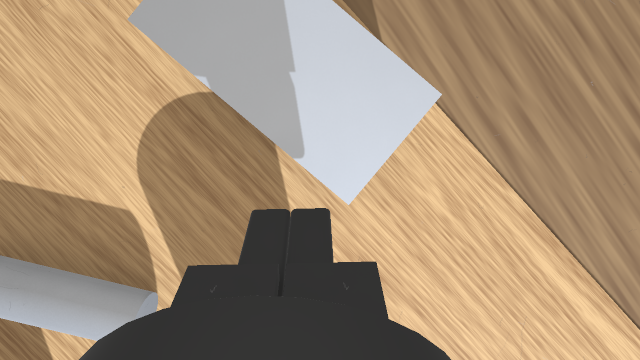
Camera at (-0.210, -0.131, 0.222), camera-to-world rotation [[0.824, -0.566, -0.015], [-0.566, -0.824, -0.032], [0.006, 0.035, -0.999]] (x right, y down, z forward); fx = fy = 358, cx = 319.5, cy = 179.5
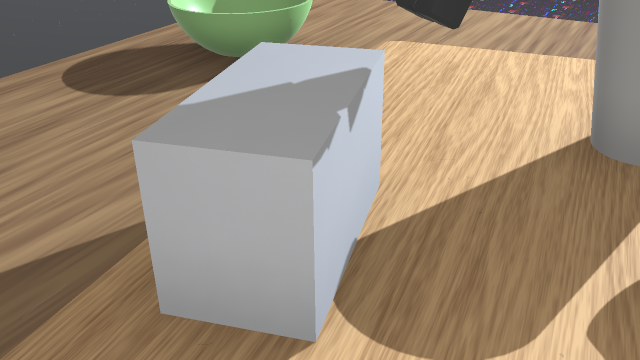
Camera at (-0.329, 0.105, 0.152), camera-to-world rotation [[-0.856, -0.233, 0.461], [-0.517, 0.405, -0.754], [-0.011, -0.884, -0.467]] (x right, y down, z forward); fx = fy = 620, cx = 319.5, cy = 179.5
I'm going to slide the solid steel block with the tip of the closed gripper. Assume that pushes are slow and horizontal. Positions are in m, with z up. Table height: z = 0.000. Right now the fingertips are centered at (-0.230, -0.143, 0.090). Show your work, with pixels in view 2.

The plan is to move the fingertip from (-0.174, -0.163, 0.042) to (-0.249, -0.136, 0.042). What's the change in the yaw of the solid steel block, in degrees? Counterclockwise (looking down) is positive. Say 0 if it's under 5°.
Center of mass: (284, 168)
Path: (333, 90) to (450, 137)
Looking along the push, its line passes 0.066 m left of the center of mass.
Pushing on the left turns it clockwise.
Answer: -26
